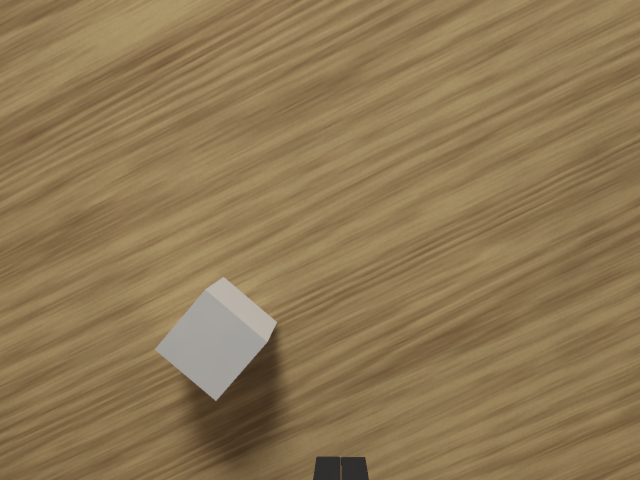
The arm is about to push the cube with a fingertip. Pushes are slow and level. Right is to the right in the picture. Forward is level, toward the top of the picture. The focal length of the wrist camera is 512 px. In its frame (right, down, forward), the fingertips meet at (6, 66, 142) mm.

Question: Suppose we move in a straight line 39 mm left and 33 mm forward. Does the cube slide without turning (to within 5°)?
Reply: No

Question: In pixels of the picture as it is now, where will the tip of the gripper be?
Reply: (200, 358)
